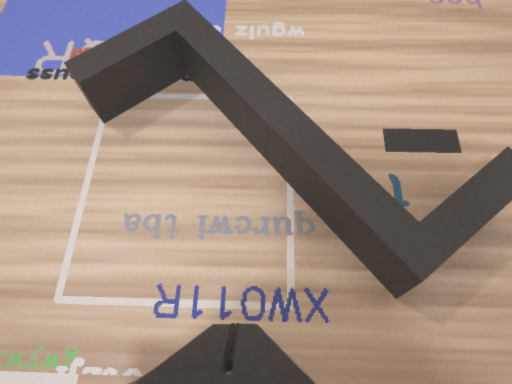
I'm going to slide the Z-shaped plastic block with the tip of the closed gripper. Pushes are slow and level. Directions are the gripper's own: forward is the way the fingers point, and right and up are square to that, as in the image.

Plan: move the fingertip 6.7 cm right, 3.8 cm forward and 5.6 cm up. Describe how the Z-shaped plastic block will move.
It slides, and turns counterclockwise by about 25° (seen from above).
